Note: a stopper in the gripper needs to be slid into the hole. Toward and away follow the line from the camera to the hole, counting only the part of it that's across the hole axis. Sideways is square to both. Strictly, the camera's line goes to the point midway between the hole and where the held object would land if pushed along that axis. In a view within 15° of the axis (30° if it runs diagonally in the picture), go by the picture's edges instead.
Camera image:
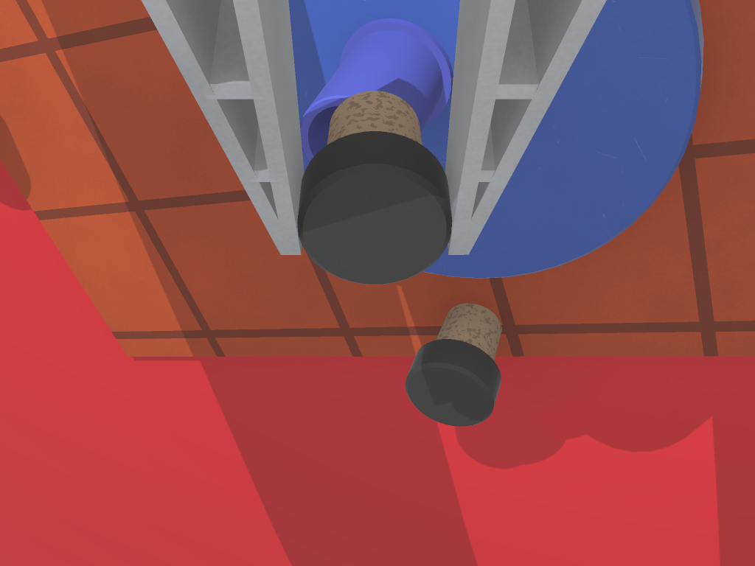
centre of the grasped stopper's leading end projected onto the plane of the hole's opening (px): (387, 110)
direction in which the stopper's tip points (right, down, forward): [-0.01, -0.67, 0.74]
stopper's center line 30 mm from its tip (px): (374, 229)
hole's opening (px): (350, 146)
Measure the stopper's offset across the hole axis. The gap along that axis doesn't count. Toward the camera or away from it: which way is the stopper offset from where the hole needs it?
Toward
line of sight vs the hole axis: 38°
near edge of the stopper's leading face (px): (395, 95)
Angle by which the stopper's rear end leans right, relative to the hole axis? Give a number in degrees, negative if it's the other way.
17
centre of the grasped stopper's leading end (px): (374, 130)
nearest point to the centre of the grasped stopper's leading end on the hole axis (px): (337, 167)
